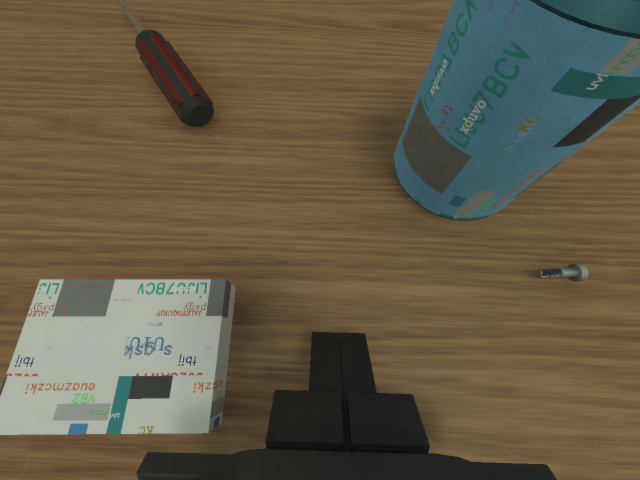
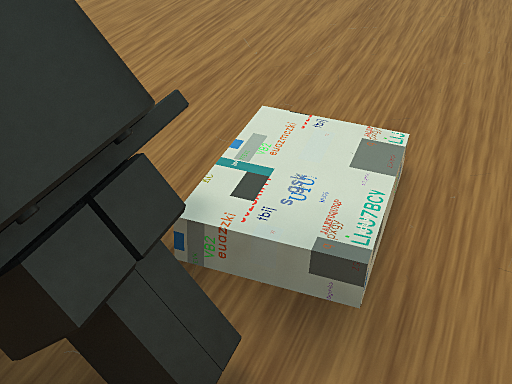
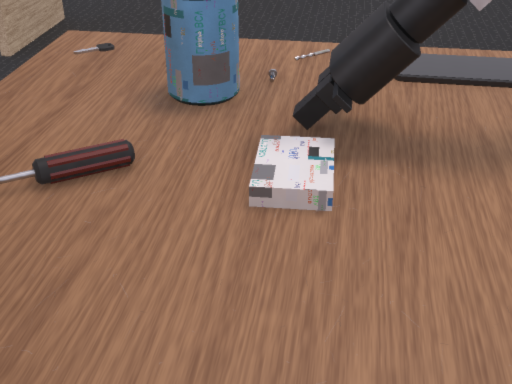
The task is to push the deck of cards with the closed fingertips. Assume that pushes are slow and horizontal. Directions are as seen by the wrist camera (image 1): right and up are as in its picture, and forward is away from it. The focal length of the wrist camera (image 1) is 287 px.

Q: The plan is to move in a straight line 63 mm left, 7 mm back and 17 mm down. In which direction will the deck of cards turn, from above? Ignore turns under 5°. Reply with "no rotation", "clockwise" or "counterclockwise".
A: clockwise

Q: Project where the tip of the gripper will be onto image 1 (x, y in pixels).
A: (192, 395)

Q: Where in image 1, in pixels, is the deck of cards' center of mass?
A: (129, 349)

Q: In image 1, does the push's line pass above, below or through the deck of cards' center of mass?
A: Below it
